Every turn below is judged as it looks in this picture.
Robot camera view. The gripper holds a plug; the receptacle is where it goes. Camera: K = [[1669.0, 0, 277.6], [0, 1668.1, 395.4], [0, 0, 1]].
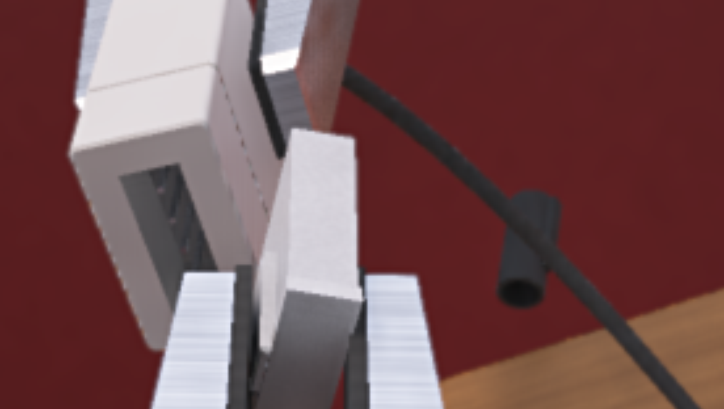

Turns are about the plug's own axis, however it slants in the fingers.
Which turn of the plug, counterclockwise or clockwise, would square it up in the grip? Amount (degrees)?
counterclockwise, 11°
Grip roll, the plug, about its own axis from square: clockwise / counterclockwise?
clockwise
